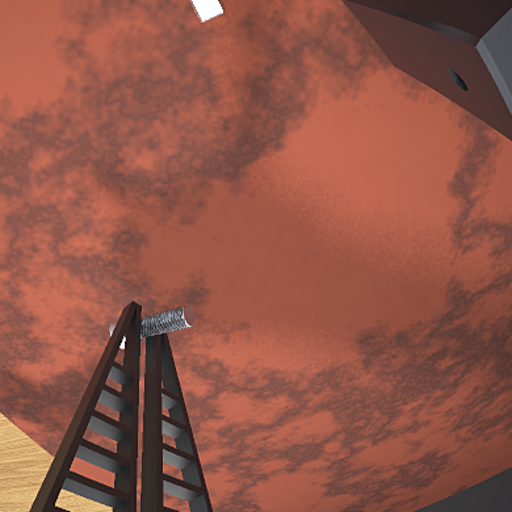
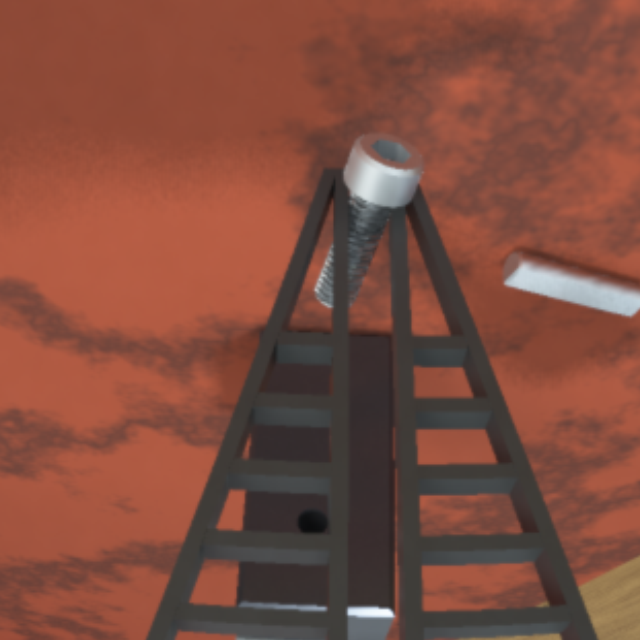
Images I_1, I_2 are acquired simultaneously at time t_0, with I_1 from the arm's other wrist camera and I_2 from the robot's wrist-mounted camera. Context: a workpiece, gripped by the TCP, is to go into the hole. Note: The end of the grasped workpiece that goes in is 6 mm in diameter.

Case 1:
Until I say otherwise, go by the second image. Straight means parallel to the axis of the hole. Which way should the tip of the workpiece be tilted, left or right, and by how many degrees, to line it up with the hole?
Right, 13 degrees
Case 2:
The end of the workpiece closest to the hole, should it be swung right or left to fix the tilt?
It should be swung right.
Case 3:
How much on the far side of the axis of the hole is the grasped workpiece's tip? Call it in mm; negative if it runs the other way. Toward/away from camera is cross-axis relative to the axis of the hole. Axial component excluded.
-0.7
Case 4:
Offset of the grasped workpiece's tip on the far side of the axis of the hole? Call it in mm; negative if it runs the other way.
-0.7
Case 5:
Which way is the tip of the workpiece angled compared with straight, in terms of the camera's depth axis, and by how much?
Toward the camera, 17°
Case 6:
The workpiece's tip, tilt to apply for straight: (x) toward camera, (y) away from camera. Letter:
y
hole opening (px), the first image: (457, 80)
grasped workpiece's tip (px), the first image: (189, 315)
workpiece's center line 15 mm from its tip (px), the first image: (144, 327)
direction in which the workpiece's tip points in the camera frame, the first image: [0.80, -0.32, -0.50]
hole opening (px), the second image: (312, 522)
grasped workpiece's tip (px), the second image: (334, 295)
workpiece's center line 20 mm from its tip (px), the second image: (380, 179)
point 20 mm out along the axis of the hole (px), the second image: (316, 486)
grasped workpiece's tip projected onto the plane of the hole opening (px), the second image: (312, 525)
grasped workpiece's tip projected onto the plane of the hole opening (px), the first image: (459, 80)
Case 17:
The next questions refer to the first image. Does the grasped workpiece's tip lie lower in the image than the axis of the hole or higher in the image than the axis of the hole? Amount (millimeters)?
lower, 0.4 mm
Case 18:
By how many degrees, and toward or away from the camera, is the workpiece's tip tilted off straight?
5 degrees, toward the camera.
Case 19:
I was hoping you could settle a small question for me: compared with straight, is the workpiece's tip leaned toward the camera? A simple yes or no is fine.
Yes
